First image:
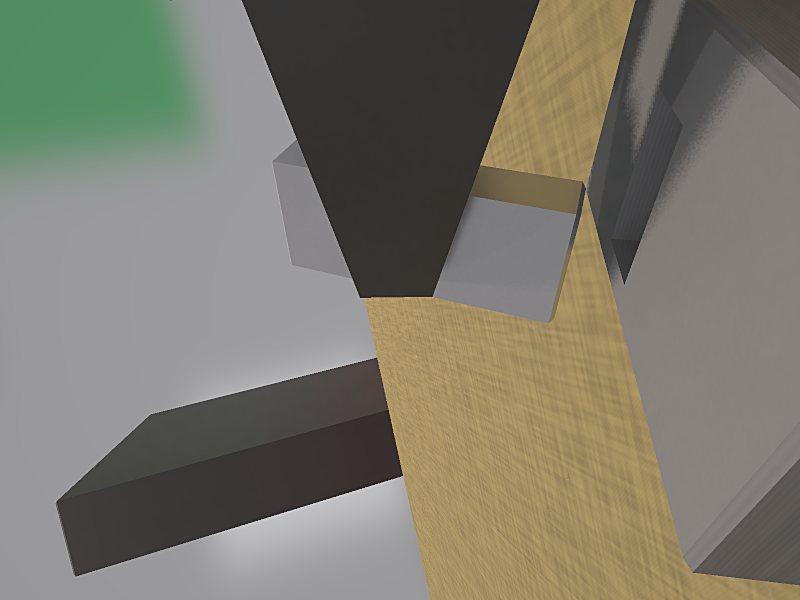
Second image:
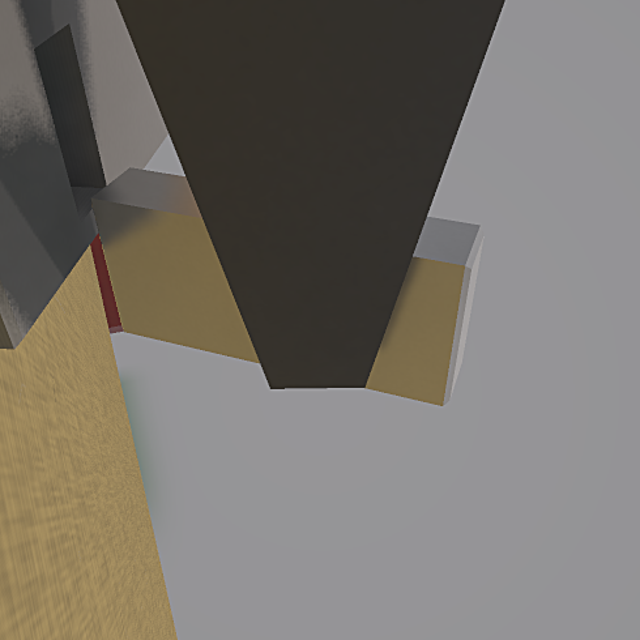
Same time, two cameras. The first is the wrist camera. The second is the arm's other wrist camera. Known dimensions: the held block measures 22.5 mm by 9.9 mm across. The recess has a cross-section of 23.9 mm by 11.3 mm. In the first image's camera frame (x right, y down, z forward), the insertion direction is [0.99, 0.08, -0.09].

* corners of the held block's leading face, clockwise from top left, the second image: (90, 199), (123, 173), (149, 295), (121, 324)
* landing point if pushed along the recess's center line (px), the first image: (603, 258)
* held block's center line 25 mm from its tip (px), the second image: (276, 283)
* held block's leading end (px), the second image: (122, 252)
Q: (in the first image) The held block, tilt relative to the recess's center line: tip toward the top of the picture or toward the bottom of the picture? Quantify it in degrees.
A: 7° down
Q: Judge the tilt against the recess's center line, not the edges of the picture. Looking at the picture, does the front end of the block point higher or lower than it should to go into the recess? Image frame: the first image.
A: lower
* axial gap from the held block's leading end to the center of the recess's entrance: 6 mm
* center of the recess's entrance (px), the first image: (640, 192)
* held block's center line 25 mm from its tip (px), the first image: (426, 228)
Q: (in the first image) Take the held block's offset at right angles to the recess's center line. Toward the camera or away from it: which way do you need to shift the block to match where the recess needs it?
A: Toward
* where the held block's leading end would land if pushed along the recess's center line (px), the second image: (86, 250)
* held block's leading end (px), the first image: (569, 256)
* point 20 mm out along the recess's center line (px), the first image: (493, 184)
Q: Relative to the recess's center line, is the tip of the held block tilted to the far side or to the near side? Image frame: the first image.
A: near side
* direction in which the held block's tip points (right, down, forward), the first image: [0.94, 0.22, -0.25]
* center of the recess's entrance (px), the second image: (75, 127)
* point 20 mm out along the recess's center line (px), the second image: (213, 133)
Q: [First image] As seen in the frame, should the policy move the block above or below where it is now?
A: Above
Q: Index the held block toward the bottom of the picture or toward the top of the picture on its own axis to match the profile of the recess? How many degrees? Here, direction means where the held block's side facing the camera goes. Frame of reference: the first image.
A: 0°
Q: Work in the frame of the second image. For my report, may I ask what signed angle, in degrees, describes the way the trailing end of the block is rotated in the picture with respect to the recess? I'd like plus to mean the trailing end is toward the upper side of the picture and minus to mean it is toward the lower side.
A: -6°
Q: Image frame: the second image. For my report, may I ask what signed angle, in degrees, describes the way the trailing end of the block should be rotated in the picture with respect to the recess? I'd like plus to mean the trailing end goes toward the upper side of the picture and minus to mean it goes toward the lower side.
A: +6°
